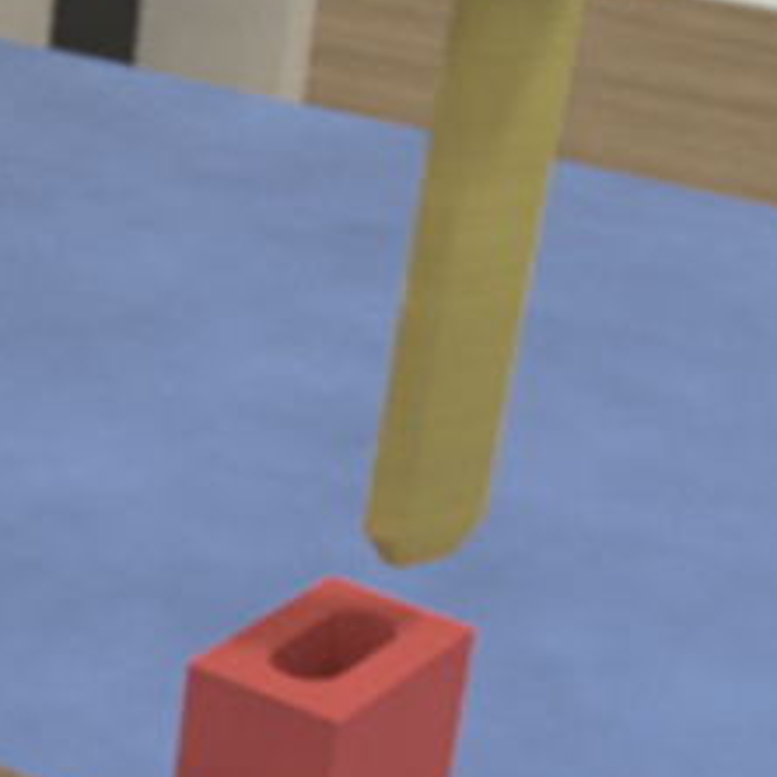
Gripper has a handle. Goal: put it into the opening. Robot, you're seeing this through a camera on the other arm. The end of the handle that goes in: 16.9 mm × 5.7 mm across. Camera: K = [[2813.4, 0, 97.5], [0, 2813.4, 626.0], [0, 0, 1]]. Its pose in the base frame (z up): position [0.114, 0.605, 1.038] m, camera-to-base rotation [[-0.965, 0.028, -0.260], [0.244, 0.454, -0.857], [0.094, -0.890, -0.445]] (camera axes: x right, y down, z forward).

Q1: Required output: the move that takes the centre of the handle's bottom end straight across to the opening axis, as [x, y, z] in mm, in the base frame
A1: [8.7, 2.2, 0.0]
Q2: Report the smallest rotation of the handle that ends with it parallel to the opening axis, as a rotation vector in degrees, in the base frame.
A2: [-2, 2, 0]
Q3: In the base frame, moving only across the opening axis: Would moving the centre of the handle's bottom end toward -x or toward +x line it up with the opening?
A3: +x
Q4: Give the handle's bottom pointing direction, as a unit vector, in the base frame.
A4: [0.03, 0.03, -1.00]
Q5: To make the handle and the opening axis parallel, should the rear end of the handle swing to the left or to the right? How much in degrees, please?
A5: 1° left
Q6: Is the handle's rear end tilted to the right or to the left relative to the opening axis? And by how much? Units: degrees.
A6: 1° right
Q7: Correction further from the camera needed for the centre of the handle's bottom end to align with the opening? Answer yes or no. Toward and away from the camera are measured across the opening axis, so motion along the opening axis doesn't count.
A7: no
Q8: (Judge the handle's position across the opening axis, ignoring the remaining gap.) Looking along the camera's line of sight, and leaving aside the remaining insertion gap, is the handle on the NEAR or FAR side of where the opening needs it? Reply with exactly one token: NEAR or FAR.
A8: FAR
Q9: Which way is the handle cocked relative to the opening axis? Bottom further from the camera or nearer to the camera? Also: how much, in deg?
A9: 2° nearer
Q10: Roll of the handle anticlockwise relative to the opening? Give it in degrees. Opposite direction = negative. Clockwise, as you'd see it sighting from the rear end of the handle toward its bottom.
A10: -13
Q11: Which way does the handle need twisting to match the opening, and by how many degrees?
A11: Counterclockwise, 13°
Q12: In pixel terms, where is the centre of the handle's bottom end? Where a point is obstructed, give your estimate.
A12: x=417, y=556
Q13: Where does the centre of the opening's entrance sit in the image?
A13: x=334, y=644
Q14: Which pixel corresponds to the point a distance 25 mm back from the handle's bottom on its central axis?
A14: x=457, y=332
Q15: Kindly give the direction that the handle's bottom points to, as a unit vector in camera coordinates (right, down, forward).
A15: [-0.12, 0.90, 0.41]
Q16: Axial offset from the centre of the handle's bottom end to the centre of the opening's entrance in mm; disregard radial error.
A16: 9.1 mm
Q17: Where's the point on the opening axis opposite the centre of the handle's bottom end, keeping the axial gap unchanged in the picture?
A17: x=346, y=567
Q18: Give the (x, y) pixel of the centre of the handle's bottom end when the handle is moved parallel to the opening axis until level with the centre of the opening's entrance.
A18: x=405, y=633
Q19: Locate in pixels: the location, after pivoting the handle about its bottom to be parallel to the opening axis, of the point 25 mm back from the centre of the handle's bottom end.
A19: x=452, y=334
